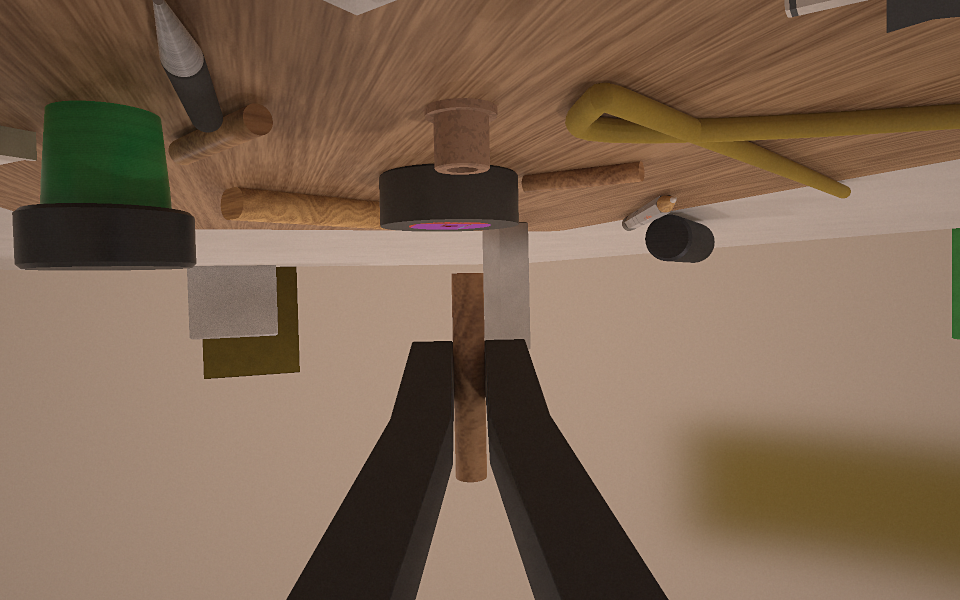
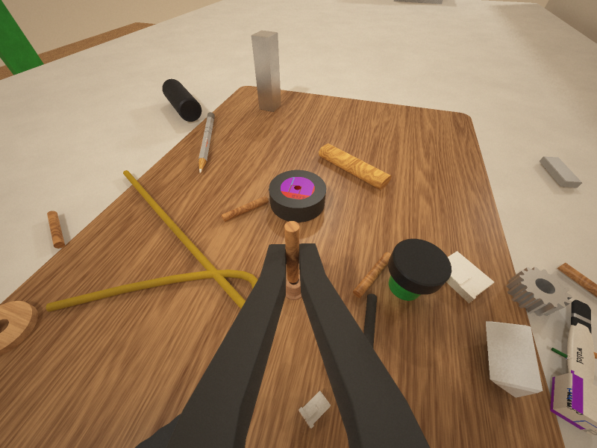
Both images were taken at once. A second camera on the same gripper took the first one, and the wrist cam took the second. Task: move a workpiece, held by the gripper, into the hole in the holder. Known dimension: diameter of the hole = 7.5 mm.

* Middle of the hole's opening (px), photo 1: [462, 170]
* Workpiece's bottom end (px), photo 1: [467, 273]
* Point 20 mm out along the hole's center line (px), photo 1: [464, 254]
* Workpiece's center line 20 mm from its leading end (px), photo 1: [469, 363]
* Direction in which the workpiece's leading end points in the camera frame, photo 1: [-0.02, -1.00, -0.07]
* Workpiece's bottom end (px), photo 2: [292, 277]
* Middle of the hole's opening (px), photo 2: [293, 279]
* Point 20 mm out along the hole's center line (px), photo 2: [293, 264]
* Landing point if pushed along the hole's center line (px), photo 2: [293, 295]
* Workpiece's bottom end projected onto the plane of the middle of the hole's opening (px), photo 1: [464, 160]

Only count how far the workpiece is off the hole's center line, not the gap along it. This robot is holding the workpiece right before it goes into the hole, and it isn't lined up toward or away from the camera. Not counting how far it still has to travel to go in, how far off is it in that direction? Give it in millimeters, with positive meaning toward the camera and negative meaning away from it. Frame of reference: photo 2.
+12.1 mm

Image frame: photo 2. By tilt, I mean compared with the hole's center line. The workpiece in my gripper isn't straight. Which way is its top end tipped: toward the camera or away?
Away from the camera.

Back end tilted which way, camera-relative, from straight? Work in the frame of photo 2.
Away from the camera.

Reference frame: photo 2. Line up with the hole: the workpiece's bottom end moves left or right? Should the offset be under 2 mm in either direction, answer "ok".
ok
